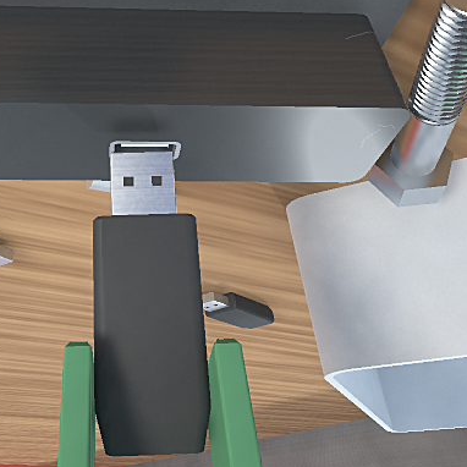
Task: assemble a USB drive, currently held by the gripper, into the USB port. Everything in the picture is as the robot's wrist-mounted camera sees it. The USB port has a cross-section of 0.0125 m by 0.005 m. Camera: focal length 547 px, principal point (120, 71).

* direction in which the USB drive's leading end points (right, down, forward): [-0.03, -0.92, 0.38]
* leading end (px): (140, 154)
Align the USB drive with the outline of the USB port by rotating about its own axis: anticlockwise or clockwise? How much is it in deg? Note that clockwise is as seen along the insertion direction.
clockwise, 3 deg
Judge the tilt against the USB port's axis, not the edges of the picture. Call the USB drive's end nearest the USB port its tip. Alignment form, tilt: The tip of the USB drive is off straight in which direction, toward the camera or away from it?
The tip is off straight by 18° toward the camera.
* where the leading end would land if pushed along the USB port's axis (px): (140, 139)
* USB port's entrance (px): (144, 150)
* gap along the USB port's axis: 3 mm
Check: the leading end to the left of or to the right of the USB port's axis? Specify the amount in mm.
left, 1 mm
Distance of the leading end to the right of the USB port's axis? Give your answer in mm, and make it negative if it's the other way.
-1
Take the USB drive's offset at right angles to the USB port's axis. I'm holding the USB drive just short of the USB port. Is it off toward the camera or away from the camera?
It's off toward the camera.
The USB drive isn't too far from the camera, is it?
No, it isn't.
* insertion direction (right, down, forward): [-0.02, -0.76, 0.65]
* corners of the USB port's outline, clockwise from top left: (114, 143), (176, 144), (173, 157), (113, 156)
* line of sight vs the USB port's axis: 58 deg
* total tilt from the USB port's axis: 18 deg
